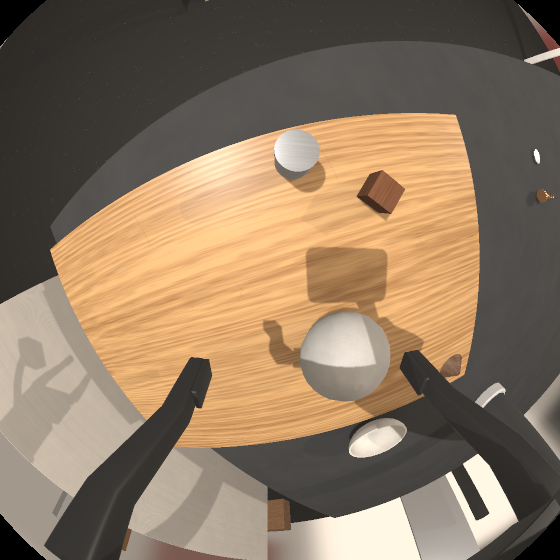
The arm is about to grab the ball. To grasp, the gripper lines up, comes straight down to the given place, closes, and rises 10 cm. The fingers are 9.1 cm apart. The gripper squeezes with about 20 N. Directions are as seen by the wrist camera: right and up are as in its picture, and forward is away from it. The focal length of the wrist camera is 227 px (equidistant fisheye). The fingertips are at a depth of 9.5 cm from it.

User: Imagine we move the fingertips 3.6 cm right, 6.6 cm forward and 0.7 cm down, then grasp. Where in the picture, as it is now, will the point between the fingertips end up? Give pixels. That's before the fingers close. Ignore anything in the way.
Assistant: (346, 341)

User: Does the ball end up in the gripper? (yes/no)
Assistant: yes

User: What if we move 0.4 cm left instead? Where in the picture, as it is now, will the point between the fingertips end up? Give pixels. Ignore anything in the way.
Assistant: (304, 368)

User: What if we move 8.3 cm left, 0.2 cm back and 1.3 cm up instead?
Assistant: (138, 333)

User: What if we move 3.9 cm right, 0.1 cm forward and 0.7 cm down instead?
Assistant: (389, 374)

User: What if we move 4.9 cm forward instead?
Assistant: (302, 340)
